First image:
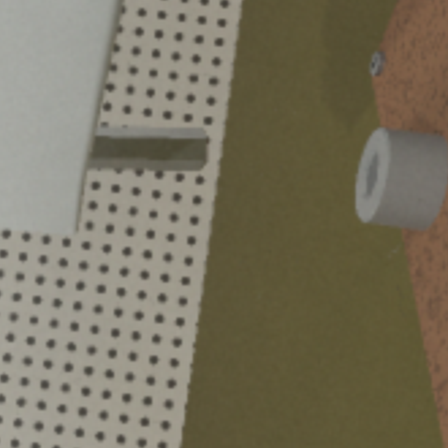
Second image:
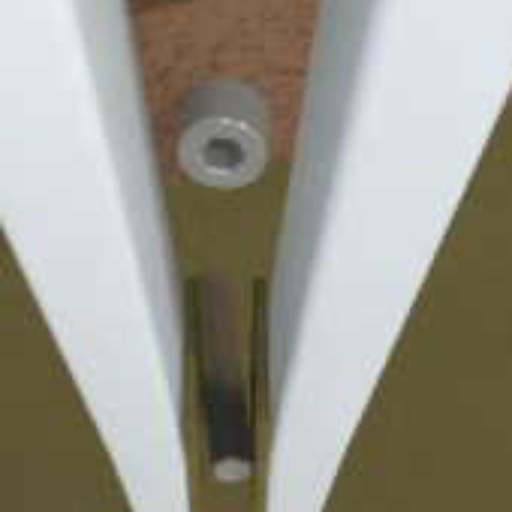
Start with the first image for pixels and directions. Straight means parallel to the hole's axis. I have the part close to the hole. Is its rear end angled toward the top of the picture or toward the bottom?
Bottom
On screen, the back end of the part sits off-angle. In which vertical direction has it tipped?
Down
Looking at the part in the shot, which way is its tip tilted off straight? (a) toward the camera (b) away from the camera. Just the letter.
b
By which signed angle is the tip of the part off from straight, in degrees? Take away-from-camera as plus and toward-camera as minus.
+8°
